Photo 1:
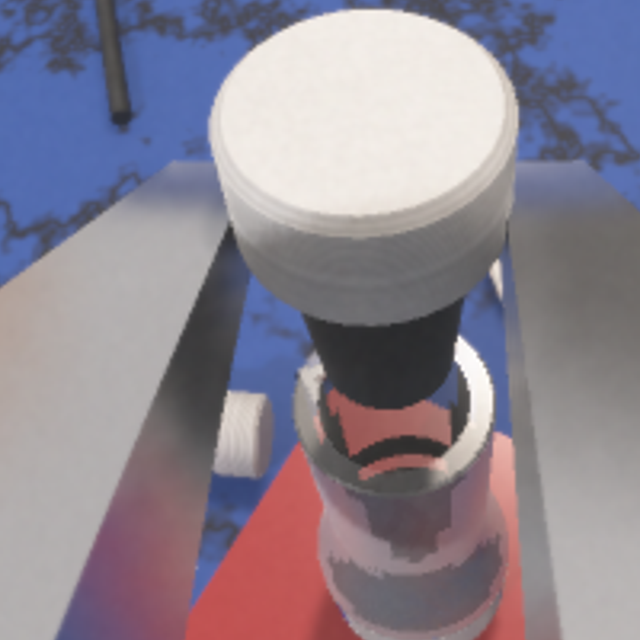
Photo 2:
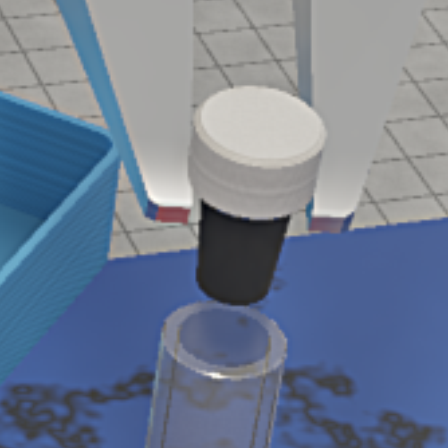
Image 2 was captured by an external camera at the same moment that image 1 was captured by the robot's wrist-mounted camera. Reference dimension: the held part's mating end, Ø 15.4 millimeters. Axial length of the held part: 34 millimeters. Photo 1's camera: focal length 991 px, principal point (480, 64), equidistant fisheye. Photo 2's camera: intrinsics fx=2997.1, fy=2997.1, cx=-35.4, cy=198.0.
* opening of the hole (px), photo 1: (393, 401)
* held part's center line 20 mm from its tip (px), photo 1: (374, 225)
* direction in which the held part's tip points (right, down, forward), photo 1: [-0.02, 0.72, 0.69]

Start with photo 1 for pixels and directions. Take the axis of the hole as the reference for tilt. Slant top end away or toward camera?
toward

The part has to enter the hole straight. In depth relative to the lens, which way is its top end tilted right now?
Away from the lens
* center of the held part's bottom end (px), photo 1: (387, 350)
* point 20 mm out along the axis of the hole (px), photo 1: (382, 310)
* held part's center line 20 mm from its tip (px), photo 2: (249, 189)
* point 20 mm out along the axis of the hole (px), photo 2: (239, 244)
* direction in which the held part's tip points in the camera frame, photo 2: [-0.08, 0.78, 0.62]

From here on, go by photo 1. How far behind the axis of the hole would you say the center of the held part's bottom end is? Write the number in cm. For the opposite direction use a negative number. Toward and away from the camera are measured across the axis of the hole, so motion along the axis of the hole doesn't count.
0.00
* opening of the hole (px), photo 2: (224, 337)
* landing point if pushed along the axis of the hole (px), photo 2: (224, 337)
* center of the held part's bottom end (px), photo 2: (233, 281)
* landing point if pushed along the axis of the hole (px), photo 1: (394, 401)

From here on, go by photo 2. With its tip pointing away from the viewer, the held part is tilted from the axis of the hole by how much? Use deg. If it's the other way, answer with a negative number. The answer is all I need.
3.0

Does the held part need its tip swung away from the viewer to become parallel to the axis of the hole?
no
